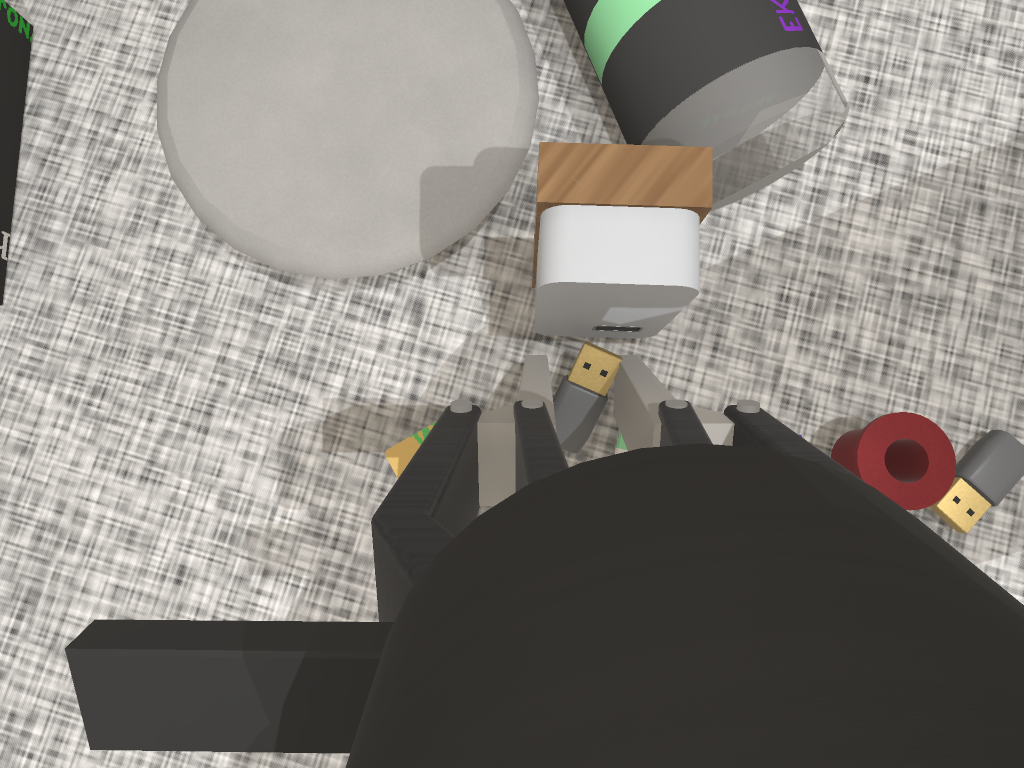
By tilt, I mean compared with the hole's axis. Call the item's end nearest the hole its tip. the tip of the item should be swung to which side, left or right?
left

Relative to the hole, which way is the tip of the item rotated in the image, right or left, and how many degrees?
Right, 24 degrees

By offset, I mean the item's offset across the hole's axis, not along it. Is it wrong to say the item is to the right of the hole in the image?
Yes

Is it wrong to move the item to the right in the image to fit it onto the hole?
No

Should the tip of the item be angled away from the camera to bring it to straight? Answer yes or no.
yes
